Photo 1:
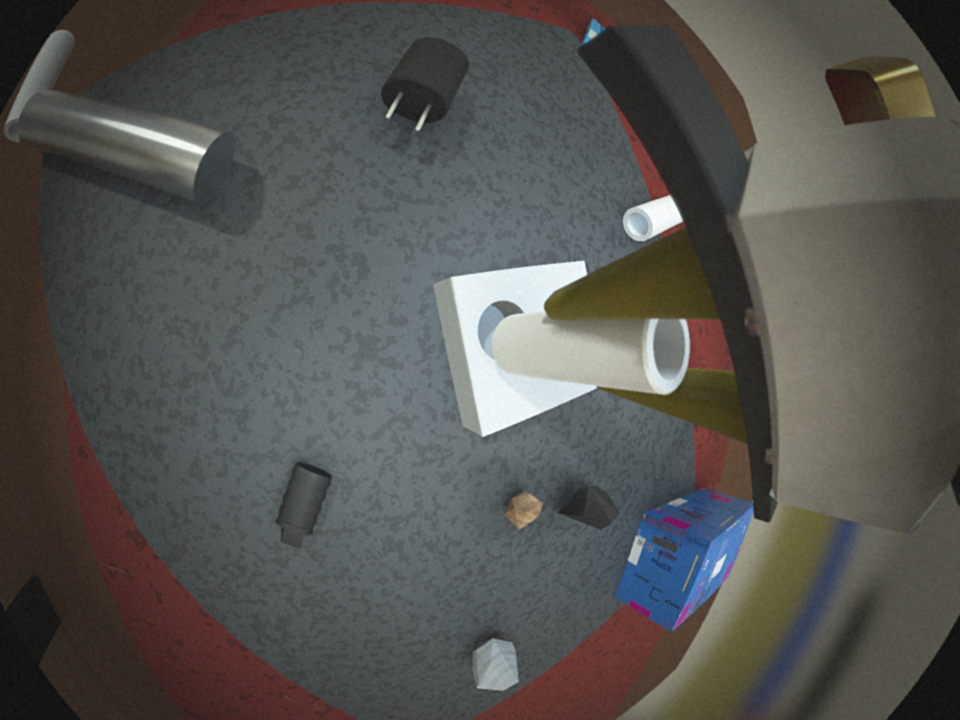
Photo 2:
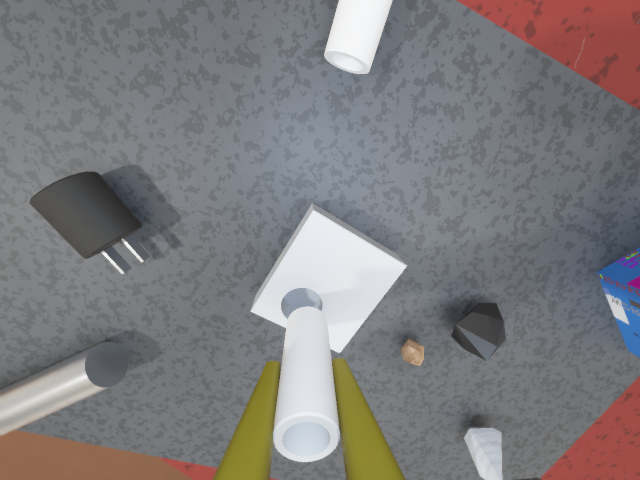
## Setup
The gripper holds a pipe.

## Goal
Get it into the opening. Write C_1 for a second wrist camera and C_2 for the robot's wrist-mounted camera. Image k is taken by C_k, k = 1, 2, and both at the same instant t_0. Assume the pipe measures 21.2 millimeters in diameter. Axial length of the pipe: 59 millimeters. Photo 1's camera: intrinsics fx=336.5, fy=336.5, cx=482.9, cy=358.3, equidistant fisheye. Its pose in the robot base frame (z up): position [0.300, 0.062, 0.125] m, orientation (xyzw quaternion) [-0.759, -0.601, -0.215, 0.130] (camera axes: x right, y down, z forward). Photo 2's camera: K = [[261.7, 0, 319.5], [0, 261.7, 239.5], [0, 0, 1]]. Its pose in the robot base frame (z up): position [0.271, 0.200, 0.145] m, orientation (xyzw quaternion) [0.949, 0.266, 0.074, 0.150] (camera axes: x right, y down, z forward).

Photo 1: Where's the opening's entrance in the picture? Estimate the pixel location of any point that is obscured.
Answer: (504, 331)

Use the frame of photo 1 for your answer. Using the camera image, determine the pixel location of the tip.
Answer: (518, 345)

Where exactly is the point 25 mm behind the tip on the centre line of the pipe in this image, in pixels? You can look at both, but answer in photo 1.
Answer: (567, 345)

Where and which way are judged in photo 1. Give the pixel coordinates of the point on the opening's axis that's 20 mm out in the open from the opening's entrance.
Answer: (537, 330)

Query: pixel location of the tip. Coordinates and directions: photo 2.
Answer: (307, 324)

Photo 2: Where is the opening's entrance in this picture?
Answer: (301, 306)

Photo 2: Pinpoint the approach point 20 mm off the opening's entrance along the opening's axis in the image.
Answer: (301, 329)

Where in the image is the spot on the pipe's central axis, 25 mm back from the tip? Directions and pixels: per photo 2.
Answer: (306, 359)

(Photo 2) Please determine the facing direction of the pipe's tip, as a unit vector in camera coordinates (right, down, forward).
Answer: [-0.04, -0.30, 0.95]

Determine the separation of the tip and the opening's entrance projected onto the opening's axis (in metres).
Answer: 0.0104

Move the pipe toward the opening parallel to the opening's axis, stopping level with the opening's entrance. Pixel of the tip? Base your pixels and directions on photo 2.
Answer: (306, 312)

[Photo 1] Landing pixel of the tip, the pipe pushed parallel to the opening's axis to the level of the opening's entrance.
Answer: (502, 344)

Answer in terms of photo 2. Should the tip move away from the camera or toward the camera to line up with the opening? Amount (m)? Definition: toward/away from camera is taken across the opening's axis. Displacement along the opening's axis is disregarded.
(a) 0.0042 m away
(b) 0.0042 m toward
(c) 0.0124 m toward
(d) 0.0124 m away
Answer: b

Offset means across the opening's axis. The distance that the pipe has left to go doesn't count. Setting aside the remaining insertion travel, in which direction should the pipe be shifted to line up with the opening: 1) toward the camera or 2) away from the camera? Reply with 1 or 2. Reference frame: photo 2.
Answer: 1

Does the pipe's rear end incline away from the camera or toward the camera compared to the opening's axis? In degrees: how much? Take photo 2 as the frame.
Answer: 1.2° toward

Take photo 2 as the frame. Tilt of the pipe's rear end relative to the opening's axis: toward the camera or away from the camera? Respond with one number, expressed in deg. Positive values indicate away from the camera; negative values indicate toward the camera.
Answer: -1.2

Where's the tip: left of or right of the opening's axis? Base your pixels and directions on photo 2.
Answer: right

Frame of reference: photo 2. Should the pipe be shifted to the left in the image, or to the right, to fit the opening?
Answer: It should be shifted to the left.

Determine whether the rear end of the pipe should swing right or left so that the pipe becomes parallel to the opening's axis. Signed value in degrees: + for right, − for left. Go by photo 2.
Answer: +1.0

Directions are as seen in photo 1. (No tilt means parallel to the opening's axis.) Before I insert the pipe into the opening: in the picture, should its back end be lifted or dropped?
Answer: Dropped

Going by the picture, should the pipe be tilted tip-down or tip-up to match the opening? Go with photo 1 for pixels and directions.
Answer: tip-up
